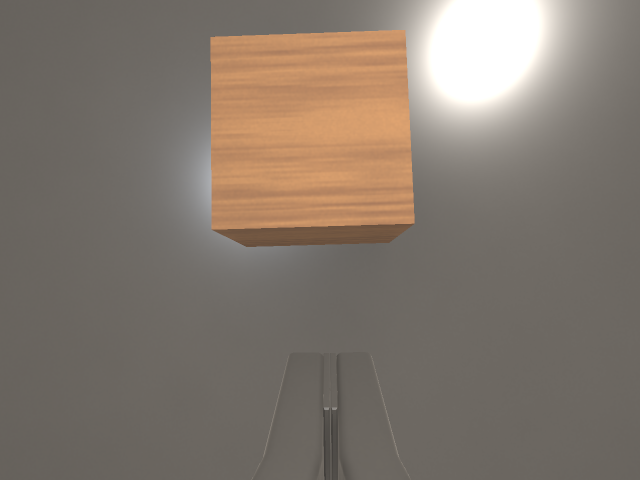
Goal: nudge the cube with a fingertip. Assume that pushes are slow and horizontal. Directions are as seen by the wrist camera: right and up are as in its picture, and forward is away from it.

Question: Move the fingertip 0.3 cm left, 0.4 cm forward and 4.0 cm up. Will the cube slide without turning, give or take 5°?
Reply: Yes
